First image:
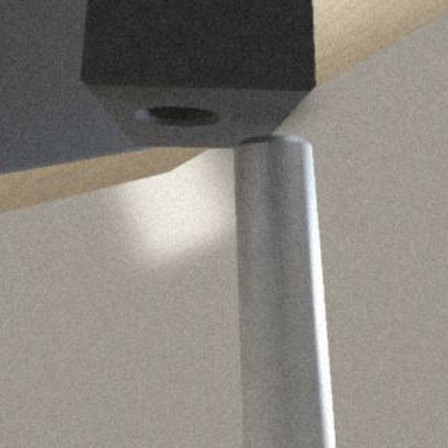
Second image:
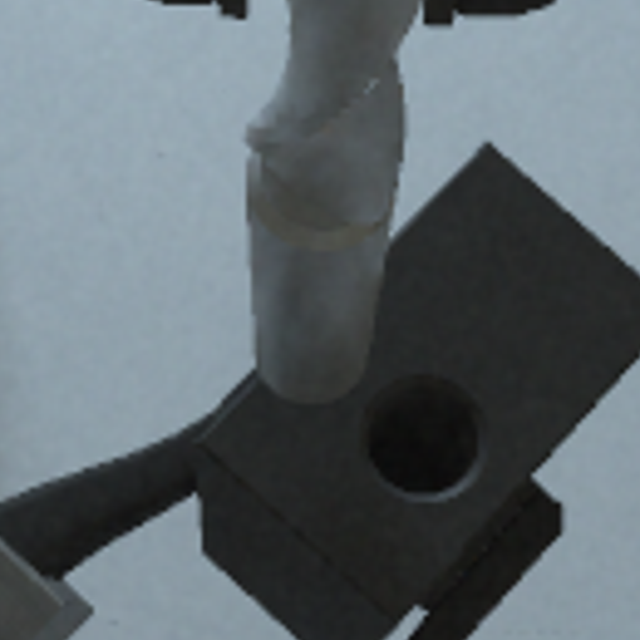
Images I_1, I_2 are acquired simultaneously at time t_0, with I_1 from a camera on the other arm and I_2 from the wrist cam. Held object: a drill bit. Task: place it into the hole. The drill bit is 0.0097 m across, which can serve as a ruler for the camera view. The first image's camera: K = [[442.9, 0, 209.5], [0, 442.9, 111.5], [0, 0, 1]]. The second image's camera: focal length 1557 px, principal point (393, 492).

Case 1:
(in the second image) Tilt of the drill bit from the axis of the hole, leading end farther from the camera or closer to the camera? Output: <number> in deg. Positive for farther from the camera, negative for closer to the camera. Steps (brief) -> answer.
If it were straight, the drill bit would be seen about 17° from end-on
It's seen about 18° from end-on
Its back end leans 18 - 17 = 1° farther from the camera, so its leading end points closer to the camera
Final answer: -1

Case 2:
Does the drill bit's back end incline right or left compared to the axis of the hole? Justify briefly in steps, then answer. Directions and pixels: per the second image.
Leading end at (310, 353)
50 mm back along its center line: (328, 72)
If it were straight, that would be at (360, 91)
The difference has a component of 36.7 px left
At about 18.35 px/mm, that's 36.7 / 18.35 = 2.0 mm
Its back end leans asin(2.0 / 50) = 2° that way, so its leading end points right
Final answer: left

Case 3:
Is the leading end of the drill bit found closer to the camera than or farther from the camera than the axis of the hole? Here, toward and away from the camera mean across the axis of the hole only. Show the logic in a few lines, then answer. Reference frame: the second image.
The second image: leading end at (310, 353), hole at (424, 437)
The first image: leading end at (271, 140), hole at (178, 117)
Let g be the gap along the axis, d the offset away from the second image's camera, and s the offset to the right in the second image
s ≈ -11.7 mm
In the second image it looks 1.8 mm out along the axis: 0.26 g + 0.95 d + 0.16 s = 1.8
In the first image it looks 2.5 mm out along the axis: 0.97 g + 0.2 d + 0.1 s = 2.5
Solving: g = 3.2 mm, d = 3.0 mm
Final answer: farther
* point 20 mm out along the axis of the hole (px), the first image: (172, 279)
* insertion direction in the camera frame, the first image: [0.02, -0.97, 0.24]
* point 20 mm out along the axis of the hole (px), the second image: (457, 375)
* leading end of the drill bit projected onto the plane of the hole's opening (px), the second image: (309, 363)
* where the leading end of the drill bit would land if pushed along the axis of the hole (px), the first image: (271, 116)
